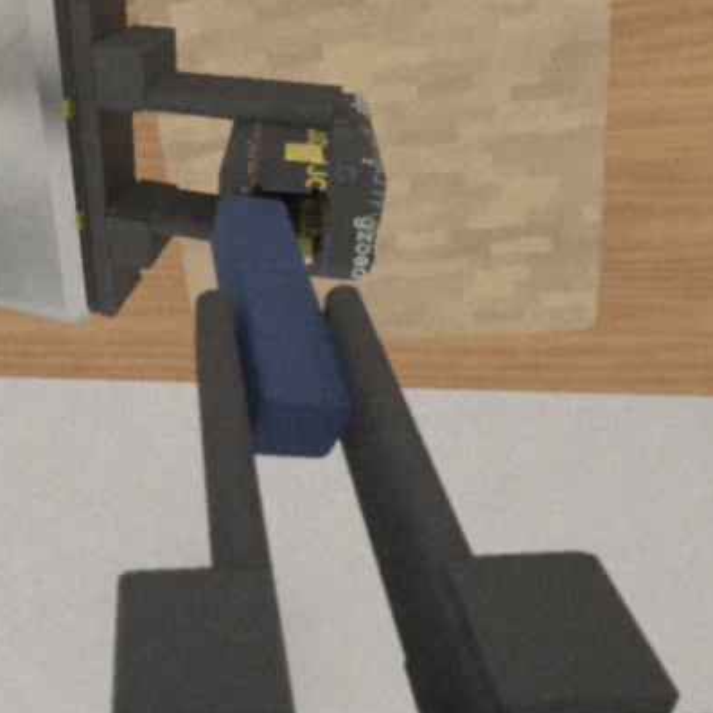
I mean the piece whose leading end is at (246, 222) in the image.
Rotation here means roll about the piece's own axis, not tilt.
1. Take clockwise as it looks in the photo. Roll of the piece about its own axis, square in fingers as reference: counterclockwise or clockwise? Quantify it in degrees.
clockwise, 12°

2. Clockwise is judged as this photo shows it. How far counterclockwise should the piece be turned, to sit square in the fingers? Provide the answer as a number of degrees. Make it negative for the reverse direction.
12
